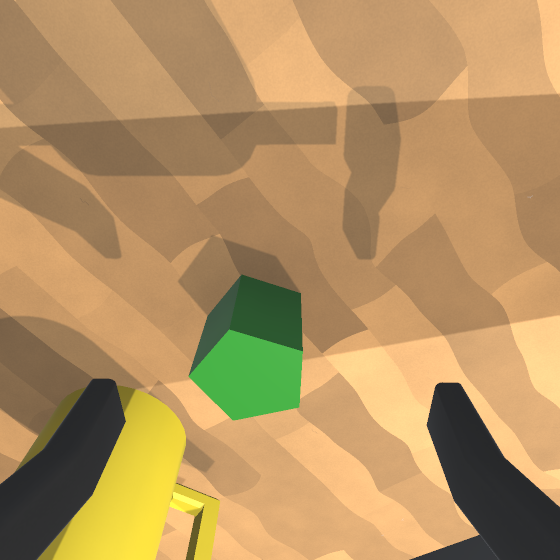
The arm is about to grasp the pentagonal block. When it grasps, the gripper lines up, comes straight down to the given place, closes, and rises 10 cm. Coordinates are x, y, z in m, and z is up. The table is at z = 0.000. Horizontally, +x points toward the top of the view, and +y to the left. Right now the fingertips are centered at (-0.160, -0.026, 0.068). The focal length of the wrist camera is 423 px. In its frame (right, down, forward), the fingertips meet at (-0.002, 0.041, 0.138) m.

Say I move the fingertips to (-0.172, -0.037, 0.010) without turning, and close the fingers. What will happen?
It's held firmly, and lifts cleanly.

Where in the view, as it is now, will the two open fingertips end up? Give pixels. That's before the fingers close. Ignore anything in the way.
(194, 331) and (414, 333)
